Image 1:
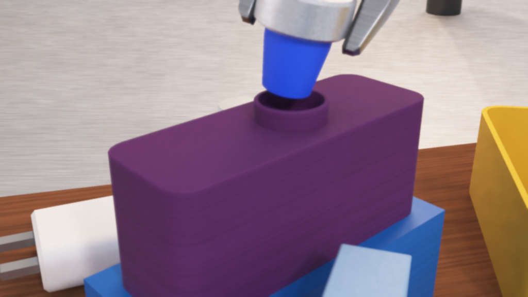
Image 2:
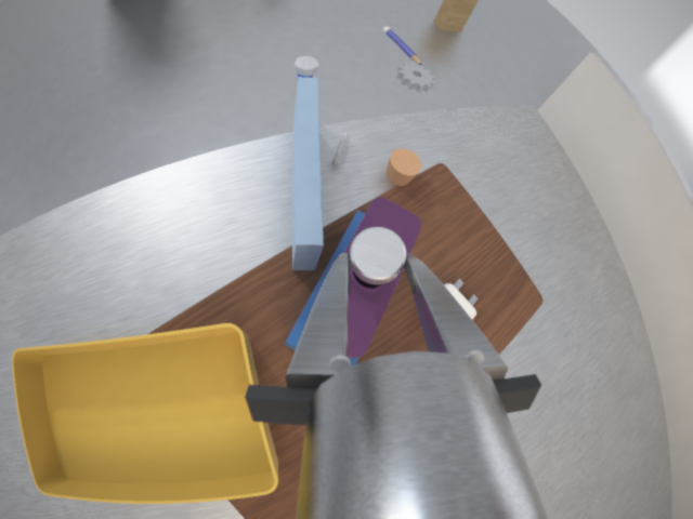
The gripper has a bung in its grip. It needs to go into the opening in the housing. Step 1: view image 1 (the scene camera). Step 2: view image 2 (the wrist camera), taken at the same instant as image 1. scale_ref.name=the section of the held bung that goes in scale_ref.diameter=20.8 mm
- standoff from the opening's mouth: 3.7 mm
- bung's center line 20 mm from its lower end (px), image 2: [376, 259]
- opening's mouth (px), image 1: [291, 98]
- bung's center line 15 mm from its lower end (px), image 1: [296, 42]
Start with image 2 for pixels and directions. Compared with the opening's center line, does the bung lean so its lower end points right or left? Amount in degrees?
12° right
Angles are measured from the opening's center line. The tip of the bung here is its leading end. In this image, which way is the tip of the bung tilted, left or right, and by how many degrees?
Right, 12 degrees
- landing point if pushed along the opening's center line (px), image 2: [372, 271]
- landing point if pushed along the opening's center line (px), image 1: [286, 98]
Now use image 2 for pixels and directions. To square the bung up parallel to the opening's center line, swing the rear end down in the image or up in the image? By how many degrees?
1° up
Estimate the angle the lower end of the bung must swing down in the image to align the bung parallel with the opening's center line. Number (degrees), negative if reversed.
1
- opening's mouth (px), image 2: [369, 271]
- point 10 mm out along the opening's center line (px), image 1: [292, 68]
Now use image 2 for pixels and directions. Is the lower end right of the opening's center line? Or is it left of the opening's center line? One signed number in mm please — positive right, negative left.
1.6
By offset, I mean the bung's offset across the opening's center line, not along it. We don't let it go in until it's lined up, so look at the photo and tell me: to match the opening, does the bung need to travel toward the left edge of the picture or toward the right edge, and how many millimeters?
Toward the left edge, 1.6 mm
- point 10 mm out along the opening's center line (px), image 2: [374, 266]
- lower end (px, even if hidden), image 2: [374, 269]
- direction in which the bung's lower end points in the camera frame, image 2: [0.00, 0.33, 0.95]
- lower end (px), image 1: [286, 87]
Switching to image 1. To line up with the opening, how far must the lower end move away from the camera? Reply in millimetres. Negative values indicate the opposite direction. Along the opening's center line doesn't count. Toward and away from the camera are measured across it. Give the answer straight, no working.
-0.1
